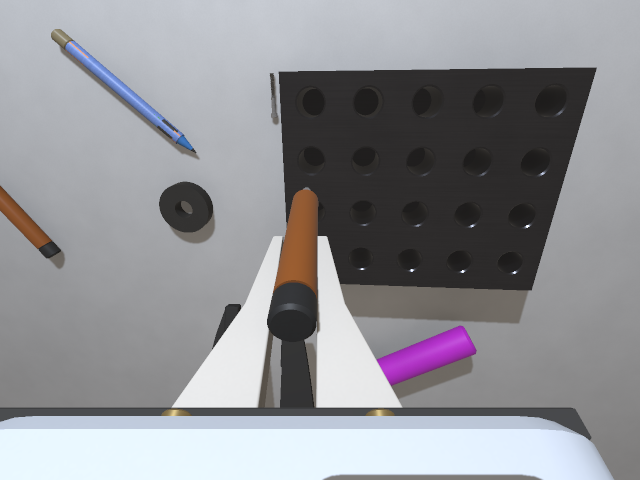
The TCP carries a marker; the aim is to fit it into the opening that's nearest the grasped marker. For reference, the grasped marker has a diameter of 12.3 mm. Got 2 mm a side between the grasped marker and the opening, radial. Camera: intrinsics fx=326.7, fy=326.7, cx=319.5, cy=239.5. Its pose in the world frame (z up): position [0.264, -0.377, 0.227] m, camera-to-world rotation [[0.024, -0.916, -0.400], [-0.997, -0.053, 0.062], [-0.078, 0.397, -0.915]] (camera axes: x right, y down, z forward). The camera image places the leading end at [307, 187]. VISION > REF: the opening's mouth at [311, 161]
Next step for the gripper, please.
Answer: Swing the marker's back end 4.5° to the left and 3.6° toward the top of the picture, pivoting on its leading end. Shift the marker 8.0 mm toward the top of the picture. Then push it straight in.
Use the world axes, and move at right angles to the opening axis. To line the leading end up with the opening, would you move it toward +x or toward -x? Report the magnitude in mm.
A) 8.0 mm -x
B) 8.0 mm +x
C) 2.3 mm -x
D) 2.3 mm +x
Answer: B
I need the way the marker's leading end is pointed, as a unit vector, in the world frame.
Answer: [0.06, 0.08, -0.99]
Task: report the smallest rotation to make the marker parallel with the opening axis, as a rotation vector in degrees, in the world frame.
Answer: [-5, 4, 0]
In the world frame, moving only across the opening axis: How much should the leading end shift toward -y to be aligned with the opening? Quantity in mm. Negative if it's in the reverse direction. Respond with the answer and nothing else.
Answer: -1.3
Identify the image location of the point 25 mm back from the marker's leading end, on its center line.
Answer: [305, 203]
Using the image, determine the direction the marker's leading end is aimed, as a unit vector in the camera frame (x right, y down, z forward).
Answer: [0.00, -0.46, 0.89]
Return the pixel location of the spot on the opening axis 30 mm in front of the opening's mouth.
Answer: [305, 170]
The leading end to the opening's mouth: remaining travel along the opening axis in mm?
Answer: Unclear from nearly end-on: roughly 30 to 52 mm. A look from the side would help.
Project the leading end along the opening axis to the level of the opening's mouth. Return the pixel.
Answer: [313, 173]
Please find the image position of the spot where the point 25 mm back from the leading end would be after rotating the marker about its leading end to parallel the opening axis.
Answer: [301, 200]
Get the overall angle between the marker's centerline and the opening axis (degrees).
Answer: 5.8
